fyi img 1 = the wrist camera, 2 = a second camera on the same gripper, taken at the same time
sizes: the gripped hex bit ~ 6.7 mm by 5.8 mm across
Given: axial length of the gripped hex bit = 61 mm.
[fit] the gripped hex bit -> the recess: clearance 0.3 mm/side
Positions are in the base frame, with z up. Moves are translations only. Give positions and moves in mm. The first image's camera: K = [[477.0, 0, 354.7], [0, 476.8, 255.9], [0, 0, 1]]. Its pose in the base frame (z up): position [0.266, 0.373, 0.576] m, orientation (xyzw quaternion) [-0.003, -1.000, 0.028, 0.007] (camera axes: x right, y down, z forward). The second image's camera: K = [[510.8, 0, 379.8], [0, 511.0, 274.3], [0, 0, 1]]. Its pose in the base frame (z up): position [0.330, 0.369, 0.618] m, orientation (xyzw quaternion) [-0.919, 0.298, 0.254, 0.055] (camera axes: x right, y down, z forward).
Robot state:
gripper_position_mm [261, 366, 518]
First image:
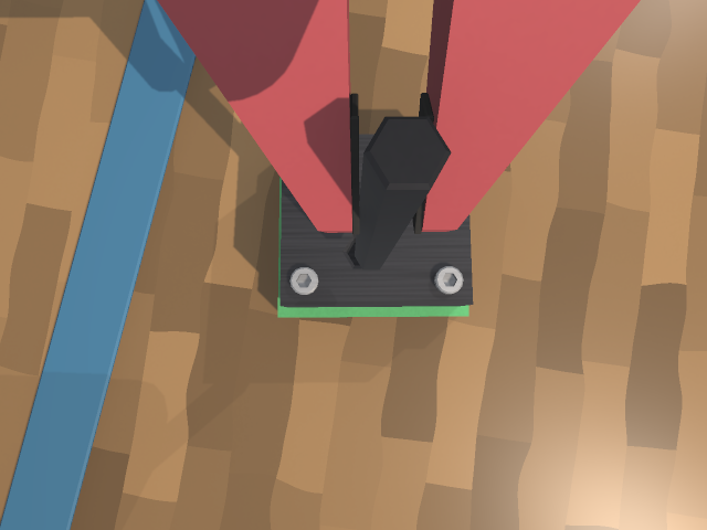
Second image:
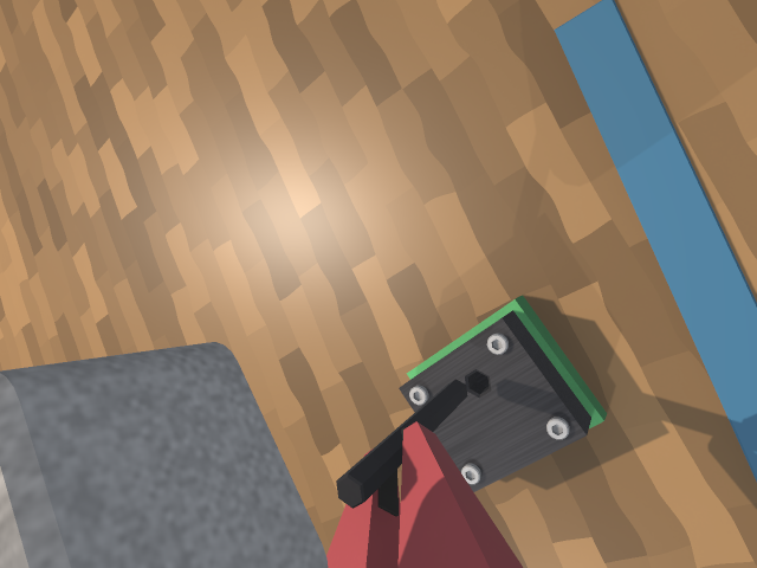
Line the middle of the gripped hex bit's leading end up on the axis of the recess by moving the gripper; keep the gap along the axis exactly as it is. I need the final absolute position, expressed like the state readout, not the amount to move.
[262, 363, 518]
